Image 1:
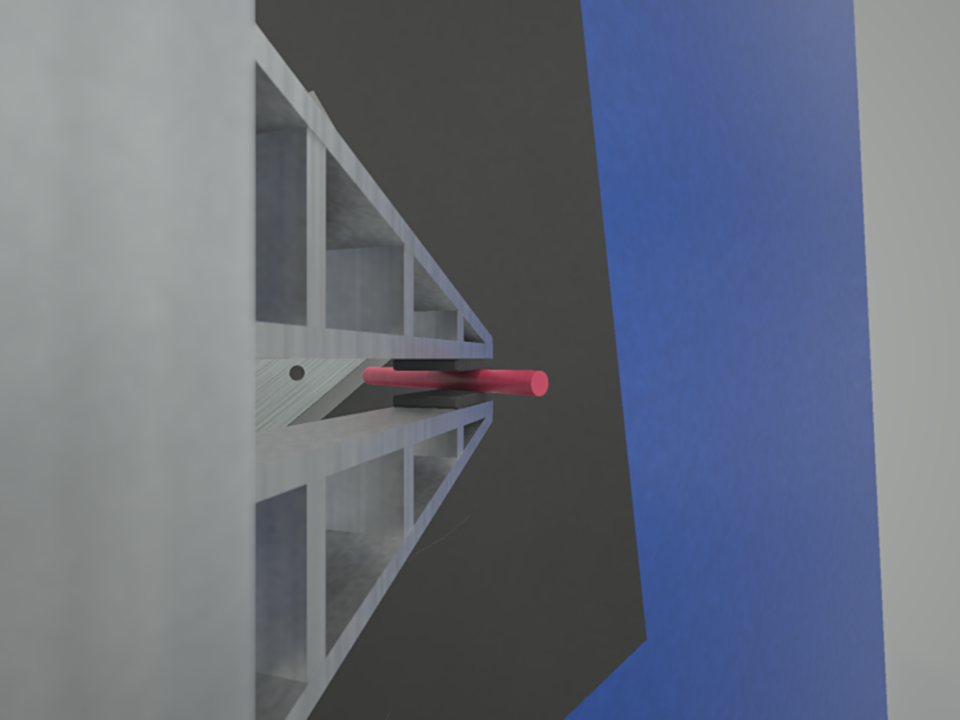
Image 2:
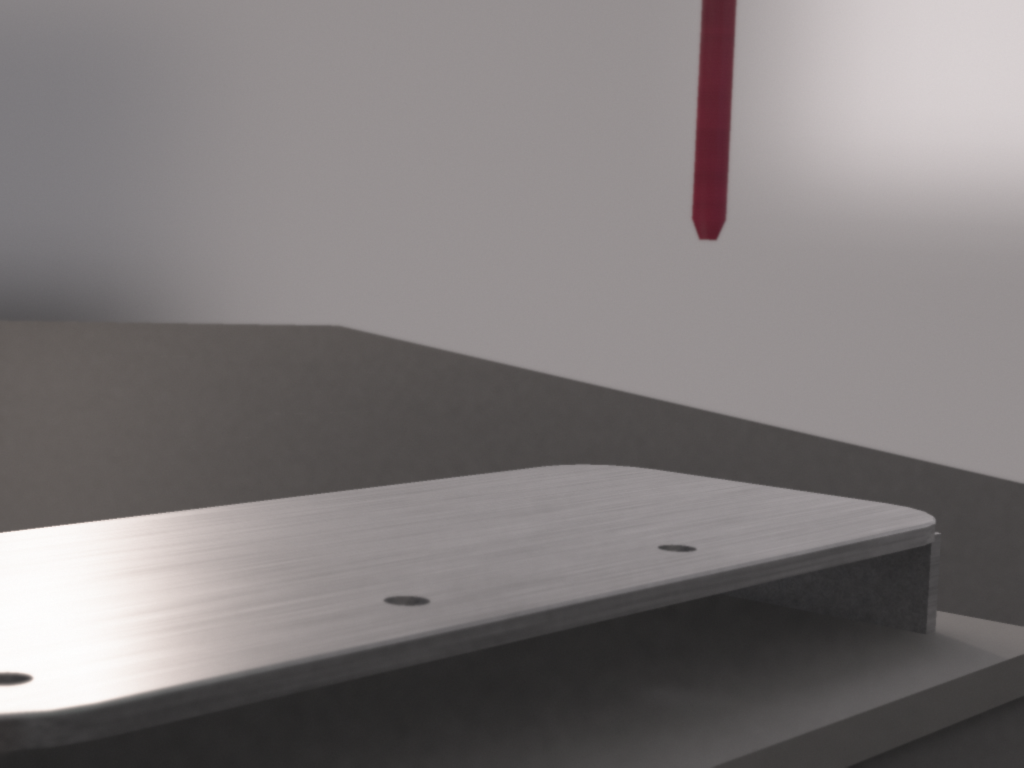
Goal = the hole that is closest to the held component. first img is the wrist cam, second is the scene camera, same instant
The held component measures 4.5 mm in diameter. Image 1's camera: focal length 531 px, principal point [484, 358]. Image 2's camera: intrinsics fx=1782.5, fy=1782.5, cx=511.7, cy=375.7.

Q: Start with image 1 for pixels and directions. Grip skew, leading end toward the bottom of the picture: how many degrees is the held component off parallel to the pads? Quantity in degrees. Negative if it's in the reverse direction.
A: 0
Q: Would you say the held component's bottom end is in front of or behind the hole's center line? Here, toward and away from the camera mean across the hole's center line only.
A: behind
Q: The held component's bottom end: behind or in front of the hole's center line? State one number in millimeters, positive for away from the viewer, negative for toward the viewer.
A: 2
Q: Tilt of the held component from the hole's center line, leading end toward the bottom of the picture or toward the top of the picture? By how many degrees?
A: 0°
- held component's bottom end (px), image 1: [365, 375]
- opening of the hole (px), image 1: [297, 373]
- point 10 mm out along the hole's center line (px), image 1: [310, 373]
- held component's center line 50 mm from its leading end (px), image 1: [490, 381]
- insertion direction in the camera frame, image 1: [-0.66, 0.00, 0.75]
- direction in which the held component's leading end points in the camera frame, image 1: [-0.66, 0.00, 0.75]
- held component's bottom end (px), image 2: [708, 240]
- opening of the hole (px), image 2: [677, 548]
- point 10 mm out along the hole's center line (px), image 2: [680, 472]
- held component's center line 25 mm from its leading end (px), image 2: [717, 44]
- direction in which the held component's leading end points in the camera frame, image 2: [-0.04, 1.00, 0.09]
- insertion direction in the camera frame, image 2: [-0.04, 1.00, 0.09]
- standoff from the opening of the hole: 40 mm
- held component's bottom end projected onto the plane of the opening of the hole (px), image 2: [693, 548]
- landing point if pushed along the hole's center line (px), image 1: [304, 372]
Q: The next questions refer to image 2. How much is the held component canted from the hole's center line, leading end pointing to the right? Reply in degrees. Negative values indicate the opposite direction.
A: 0
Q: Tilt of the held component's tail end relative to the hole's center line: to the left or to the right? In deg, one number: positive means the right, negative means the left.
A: 0
